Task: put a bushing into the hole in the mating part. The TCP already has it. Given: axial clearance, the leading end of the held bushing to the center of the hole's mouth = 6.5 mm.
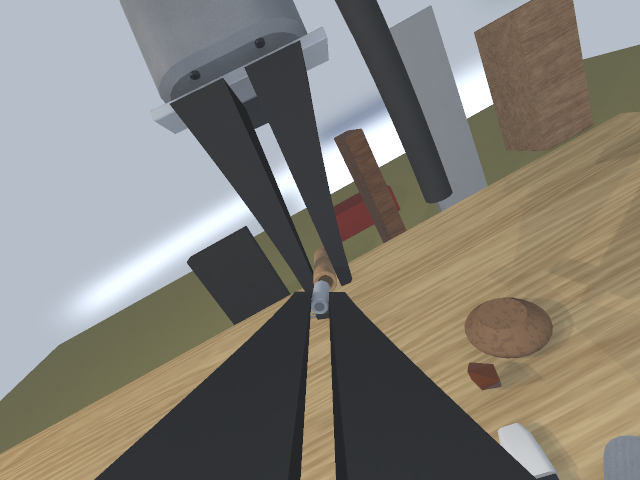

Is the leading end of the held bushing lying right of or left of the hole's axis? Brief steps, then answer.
Tip at [321, 287], hole at [325, 282]
Gap along the axis ≈ 6.5 mm
Pushed straight in, it lands at [321, 282]
Its miss has a component of 3.8 px left
Scale that way ≈ 2.1 px/mm
Offset = 3.8 / 2.1 = 1.8 mm
=> Left
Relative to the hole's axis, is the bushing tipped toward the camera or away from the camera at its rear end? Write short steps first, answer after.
Tip at [321, 287]
10 mm back along its center line: [320, 299]
If it were straight, that would be at [322, 296]
The difference has a component of 3.3 px away from the camera
At about 2.21 px/mm, that's 3.3 / 2.21 = 1.5 mm
Its rear end leans asin(1.5 / 10) = 9° that way, so its tip points toward the camera
=> Away
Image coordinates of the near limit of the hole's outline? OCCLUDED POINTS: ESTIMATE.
[324, 275]
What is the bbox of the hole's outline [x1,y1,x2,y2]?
[317, 275, 333, 290]
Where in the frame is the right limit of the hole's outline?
[333, 282]
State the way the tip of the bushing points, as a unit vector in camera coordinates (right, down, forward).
[0.07, -0.36, 0.93]
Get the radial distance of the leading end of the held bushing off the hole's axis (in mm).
1.8 mm
